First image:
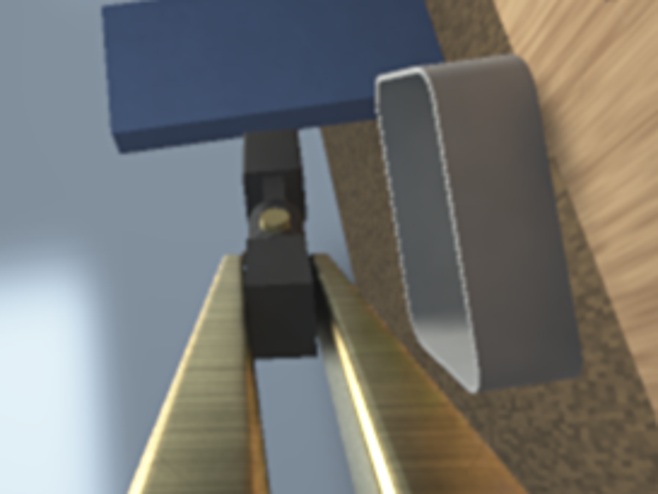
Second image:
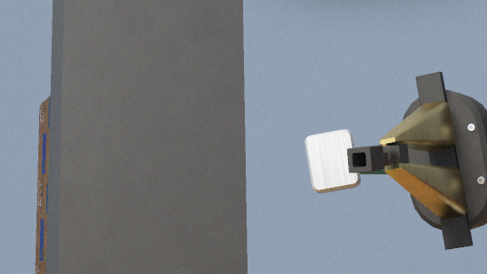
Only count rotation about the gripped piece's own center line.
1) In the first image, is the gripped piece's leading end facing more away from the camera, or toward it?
Away
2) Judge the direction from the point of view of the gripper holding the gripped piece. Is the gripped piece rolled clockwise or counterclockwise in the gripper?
Counterclockwise
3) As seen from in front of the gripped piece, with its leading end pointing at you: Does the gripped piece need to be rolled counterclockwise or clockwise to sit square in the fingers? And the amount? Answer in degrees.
Counterclockwise, 6°
